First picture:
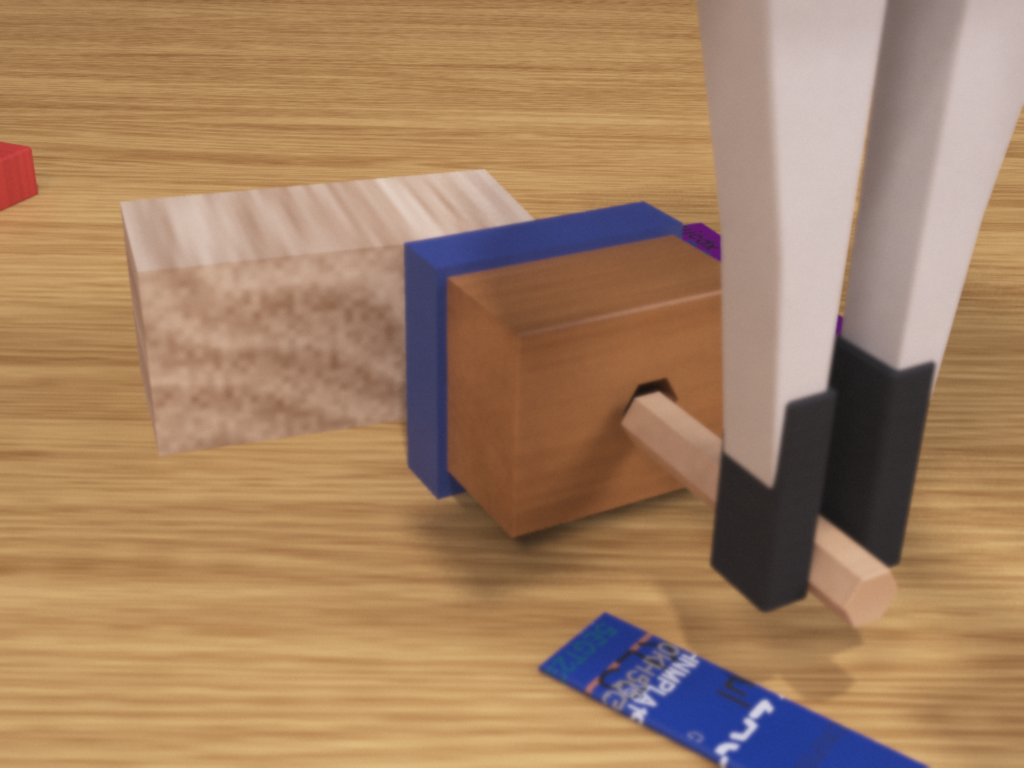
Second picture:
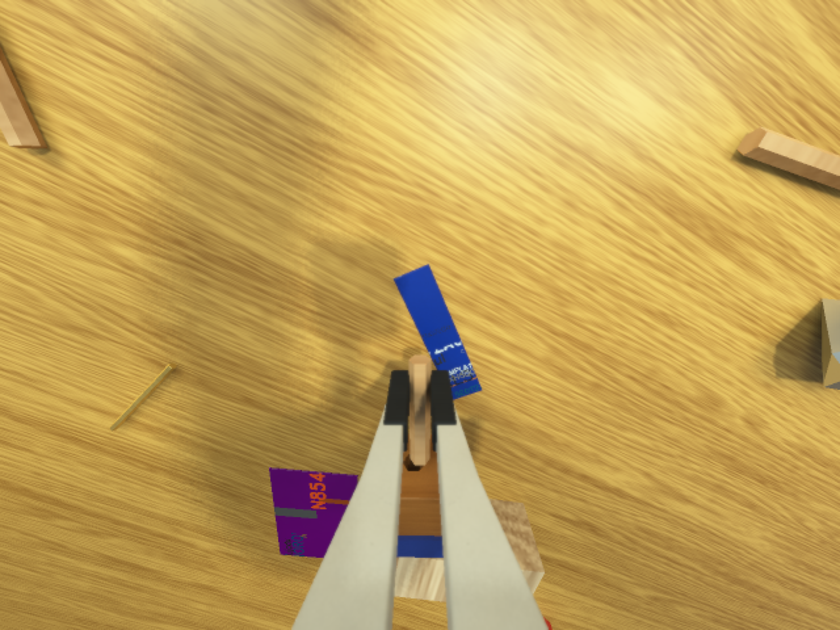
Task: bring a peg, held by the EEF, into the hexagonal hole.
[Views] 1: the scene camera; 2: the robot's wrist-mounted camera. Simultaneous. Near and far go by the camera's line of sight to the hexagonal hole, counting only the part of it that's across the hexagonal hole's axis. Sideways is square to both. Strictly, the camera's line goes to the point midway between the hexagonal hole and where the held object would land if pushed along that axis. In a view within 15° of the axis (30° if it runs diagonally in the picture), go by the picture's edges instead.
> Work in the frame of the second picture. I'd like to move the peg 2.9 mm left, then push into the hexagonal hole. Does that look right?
Yes. It's already straight, so go ahead.
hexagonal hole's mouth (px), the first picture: (650, 407)
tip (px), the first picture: (644, 416)
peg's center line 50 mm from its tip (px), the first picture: (847, 579)
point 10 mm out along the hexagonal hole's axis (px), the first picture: (685, 433)
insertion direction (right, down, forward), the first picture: [-0.48, -0.41, 0.77]
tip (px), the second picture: (419, 458)
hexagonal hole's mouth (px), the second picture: (414, 462)
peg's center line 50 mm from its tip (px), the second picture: (419, 369)
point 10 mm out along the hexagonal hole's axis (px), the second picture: (413, 446)
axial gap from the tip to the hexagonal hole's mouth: 2.6 mm
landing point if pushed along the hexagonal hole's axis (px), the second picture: (420, 462)
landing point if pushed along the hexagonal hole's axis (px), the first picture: (636, 409)
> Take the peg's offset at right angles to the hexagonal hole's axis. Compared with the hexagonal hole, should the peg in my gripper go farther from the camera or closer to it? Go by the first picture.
It should go farther from the camera.
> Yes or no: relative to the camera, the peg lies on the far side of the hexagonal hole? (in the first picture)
No
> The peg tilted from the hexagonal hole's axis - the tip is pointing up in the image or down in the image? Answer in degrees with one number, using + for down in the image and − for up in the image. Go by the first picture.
-1
